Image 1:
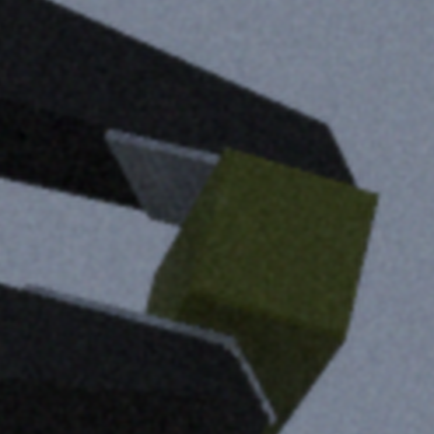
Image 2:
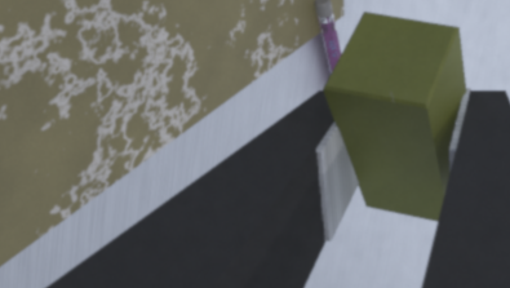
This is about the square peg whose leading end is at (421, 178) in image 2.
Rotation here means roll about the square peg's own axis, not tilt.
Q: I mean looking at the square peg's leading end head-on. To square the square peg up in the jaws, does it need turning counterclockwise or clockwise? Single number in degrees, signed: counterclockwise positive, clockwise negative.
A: -12.4
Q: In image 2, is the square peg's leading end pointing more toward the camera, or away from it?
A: away
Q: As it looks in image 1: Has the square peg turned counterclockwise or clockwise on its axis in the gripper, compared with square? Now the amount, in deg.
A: counterclockwise, 12.4 deg
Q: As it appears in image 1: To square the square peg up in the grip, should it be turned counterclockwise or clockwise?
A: clockwise
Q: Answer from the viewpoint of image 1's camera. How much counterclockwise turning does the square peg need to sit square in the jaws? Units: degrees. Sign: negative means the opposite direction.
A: -12.4
